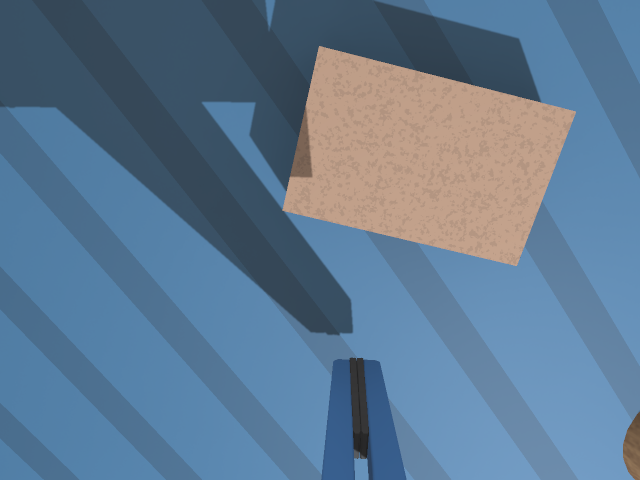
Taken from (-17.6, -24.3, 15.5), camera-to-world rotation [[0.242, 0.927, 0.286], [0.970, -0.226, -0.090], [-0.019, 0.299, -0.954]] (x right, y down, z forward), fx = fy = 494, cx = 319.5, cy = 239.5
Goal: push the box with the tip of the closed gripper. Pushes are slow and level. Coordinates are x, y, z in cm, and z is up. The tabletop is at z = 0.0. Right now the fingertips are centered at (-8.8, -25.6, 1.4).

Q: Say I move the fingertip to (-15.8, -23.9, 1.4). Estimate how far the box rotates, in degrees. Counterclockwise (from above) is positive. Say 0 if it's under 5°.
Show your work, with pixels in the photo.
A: The push goes from (355, 370) to (358, 144).
In the photo, it goes mostly up.
The center of mass is at (417, 157).
The push's line passes left of the center of mass.
Pushing up, left of the center of mass, turns it clockwise.
Answer: -31

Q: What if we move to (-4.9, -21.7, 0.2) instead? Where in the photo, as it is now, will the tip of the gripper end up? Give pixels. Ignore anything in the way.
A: (481, 421)
